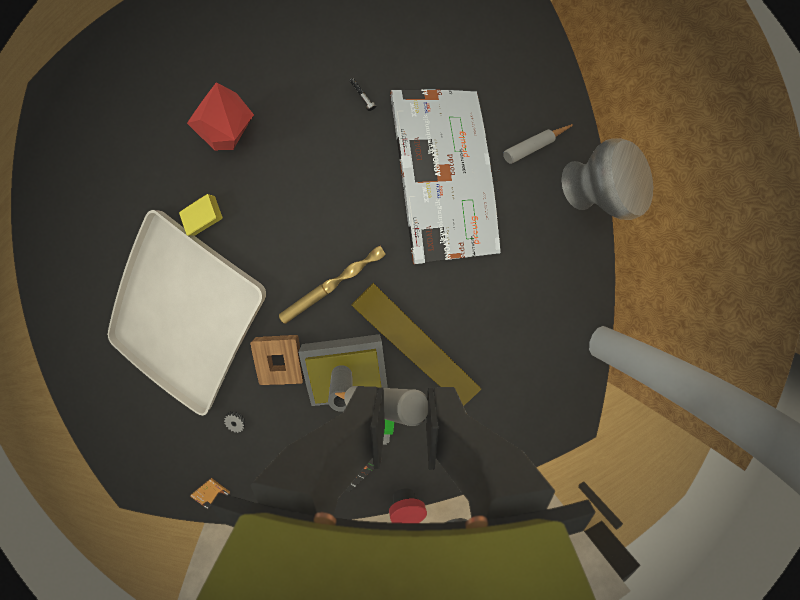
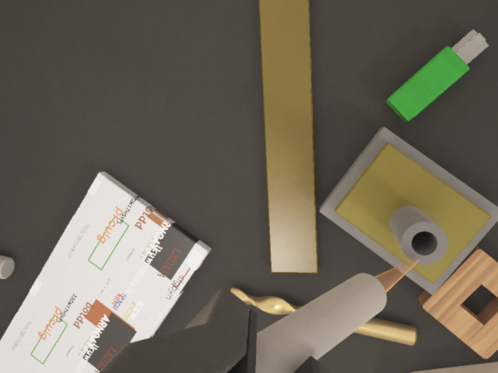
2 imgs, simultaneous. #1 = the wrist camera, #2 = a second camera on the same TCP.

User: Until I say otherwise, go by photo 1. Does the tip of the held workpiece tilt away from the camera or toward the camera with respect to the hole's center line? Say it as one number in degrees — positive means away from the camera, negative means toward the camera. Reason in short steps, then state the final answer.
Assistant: Tip at (336, 393)
50 mm back along its center line: (360, 398)
If it were straight, that would be at (333, 435)
The difference has a component of 31.4 px toward the camera
At about 1.39 px/mm, that's 31.4 / 1.39 = 22.6 mm
Its rear end leans asin(22.6 / 50) = 27° that way, so its tip points away from the camera
So: 27
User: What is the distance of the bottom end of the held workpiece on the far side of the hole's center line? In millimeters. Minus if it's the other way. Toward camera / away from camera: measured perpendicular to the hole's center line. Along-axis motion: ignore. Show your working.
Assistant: Photo 1: tip at (336, 393), hole at (340, 401)
Photo 2: tip at (417, 259), hole at (424, 243)
Let g be the gap along the axis, d the offset away from photo 1's camera, and s the offset to the right in photo 1
s ≈ -3.5 mm
In photo 1 it looks -5.4 mm out along the axis: 0.52 g + 0.85 d + 0.01 s = -5.4
In photo 2 it looks -6.6 mm across the axis (right is positive): 1.0 d - 0.02 s = -6.6
Solving: g = 0.6 mm, d = -6.7 mm
So: -6.7
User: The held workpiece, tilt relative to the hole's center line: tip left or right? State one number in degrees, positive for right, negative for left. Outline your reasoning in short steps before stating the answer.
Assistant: Tip at (336, 393)
50 mm back along its center line: (360, 398)
If it were straight, that would be at (333, 435)
The difference has a component of 24.7 px right
At about 1.73 px/mm, that's 24.7 / 1.73 = 14.3 mm
Its rear end leans asin(14.3 / 50) = 17° that way, so its tip points left
So: -17
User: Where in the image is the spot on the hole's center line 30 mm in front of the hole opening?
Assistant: (339, 424)
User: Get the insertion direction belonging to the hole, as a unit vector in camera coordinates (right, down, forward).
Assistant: [-0.16, -0.20, 0.97]
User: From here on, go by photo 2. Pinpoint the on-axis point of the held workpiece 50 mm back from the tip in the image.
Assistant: (357, 300)
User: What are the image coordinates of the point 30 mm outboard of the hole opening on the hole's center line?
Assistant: (440, 263)
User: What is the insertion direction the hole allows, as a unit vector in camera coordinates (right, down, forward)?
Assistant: [0.19, -0.11, 0.98]
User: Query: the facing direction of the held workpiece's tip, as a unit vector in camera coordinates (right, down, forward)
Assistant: [0.68, -0.16, 0.72]
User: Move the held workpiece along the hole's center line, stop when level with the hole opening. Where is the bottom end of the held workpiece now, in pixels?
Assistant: (416, 259)
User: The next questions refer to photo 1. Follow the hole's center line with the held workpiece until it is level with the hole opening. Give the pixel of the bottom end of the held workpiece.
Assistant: (336, 393)
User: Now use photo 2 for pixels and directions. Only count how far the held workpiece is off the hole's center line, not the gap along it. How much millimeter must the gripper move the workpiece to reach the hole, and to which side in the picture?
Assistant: 2.7 mm to the right
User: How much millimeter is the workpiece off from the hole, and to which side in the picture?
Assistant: 2.7 mm to the left
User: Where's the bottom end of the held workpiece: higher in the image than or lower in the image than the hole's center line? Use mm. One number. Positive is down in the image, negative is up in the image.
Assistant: 7.0
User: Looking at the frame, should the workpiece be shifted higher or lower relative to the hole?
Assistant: Higher
